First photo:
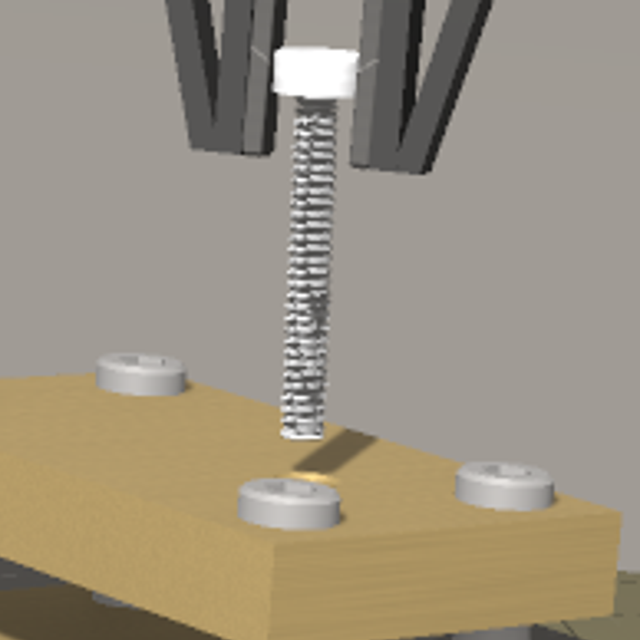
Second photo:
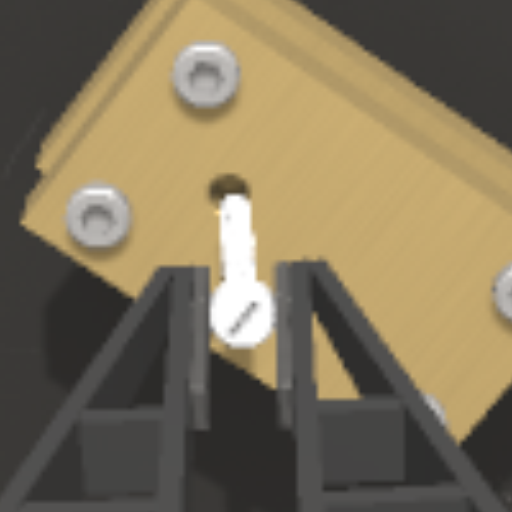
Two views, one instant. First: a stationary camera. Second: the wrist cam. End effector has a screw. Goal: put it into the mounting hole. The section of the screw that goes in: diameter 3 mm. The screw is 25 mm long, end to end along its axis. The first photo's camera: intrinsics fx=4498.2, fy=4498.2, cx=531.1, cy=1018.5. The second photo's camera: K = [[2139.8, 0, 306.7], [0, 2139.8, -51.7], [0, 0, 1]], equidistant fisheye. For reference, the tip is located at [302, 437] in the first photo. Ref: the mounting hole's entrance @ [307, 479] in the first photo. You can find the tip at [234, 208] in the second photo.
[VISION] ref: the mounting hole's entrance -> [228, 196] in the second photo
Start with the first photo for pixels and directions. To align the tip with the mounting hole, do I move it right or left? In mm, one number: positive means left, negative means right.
-0.5
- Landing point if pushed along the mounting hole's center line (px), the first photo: [299, 478]
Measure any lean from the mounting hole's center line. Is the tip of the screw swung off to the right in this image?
Yes.
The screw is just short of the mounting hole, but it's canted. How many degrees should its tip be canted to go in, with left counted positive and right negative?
+2°
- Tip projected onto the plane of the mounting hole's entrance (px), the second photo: [234, 197]
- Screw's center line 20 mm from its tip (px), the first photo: [316, 125]
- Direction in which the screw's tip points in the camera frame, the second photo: [-0.06, -0.28, 0.96]
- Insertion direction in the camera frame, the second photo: [-0.02, -0.26, 0.96]
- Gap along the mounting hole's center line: 2.7 mm
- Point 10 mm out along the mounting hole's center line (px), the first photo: [319, 326]
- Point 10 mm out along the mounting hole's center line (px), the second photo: [227, 236]
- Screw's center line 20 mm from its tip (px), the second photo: [241, 297]
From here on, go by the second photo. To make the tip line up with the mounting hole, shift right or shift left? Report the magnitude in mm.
Left, 0.6 mm
